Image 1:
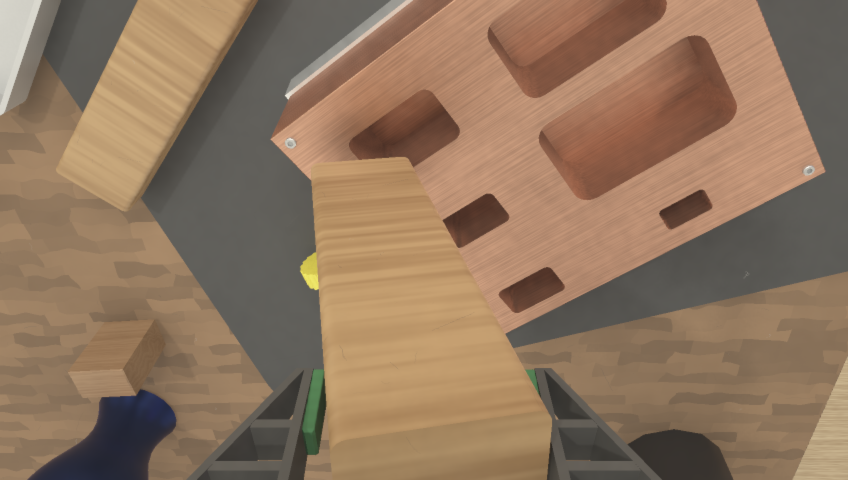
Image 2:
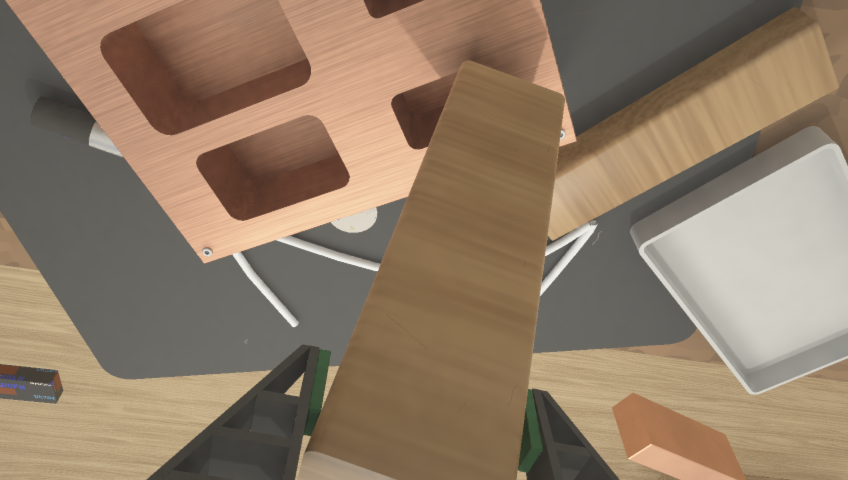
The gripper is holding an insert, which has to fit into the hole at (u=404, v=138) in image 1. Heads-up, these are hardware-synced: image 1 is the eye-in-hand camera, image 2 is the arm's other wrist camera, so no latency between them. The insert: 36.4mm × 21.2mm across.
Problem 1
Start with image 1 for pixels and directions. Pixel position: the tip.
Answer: [362, 187]

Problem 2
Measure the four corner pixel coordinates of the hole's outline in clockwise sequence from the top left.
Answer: [344, 143], [426, 85], [464, 133], [383, 186]

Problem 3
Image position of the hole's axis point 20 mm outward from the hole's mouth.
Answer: [402, 164]

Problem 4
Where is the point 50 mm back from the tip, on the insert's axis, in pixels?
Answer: [378, 244]

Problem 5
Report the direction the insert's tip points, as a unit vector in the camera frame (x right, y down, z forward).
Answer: [-0.19, -0.42, 0.89]

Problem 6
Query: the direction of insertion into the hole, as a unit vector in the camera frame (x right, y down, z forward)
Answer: [0.00, -0.59, 0.81]

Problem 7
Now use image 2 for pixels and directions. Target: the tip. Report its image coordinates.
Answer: [504, 103]

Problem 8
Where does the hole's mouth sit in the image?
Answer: [449, 108]

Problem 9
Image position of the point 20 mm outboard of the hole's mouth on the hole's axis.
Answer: [451, 132]

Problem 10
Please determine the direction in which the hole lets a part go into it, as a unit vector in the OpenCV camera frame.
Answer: [0.00, -0.59, 0.81]

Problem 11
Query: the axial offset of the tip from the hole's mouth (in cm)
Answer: 1.4 cm

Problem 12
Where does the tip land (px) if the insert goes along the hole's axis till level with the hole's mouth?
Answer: [500, 87]

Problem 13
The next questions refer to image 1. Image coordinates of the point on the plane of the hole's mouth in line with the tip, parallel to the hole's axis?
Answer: [365, 168]

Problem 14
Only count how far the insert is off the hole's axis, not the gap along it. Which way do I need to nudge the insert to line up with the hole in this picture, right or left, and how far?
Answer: Right, 13 mm

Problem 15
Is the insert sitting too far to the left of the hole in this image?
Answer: Yes

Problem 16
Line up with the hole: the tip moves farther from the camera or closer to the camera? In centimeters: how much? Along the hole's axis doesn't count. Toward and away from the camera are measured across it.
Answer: closer, 1.5 cm

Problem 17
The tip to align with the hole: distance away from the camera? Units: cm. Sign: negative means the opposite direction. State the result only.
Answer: -1.5

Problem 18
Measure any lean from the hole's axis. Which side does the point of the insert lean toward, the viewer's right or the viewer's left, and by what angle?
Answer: The viewer's left, 9.3°

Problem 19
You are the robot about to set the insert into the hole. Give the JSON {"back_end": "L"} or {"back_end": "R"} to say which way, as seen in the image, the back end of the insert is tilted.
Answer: {"back_end": "R"}

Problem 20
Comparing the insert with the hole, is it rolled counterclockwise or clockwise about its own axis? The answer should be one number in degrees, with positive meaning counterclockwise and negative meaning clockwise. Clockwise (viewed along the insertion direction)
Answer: -36.6

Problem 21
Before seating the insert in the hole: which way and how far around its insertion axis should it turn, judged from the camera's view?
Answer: counterclockwise 36.6°

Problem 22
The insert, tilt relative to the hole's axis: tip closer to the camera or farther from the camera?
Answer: farther

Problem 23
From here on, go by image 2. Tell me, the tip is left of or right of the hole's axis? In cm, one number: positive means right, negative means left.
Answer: +1.9

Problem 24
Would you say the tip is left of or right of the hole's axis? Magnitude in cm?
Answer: right, 1.9 cm

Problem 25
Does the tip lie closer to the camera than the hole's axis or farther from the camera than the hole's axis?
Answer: closer

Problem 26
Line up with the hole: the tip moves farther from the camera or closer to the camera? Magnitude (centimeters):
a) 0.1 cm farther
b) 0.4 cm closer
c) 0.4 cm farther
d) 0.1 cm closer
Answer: c
